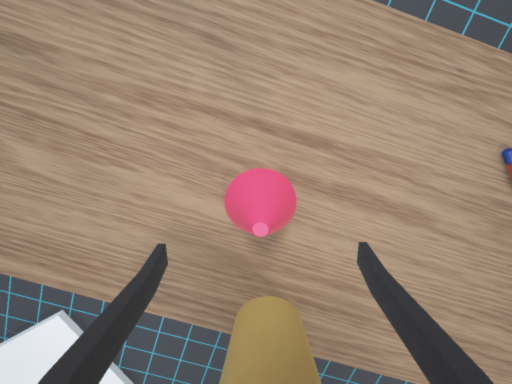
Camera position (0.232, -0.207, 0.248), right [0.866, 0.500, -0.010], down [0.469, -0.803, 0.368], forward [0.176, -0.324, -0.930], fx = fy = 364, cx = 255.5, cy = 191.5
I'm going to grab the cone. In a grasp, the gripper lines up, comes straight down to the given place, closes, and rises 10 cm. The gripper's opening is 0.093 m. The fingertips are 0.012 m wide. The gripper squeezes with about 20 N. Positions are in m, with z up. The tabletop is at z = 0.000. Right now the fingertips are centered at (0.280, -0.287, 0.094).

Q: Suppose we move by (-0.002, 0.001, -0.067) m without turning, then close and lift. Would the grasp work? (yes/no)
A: no

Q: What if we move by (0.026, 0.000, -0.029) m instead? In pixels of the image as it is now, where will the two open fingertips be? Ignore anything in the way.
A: (220, 247) and (382, 246)

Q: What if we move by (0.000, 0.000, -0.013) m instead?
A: (172, 240) and (351, 239)

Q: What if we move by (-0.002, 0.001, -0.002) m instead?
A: (164, 247) and (353, 246)

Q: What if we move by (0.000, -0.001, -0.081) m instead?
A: (193, 194) and (327, 192)

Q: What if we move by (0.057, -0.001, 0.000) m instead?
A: (265, 303) and (446, 302)

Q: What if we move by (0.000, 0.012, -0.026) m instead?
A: (187, 213) and (358, 211)

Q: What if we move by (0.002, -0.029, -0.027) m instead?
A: (159, 268) and (319, 267)

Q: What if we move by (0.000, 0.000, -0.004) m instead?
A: (168, 250) and (355, 248)
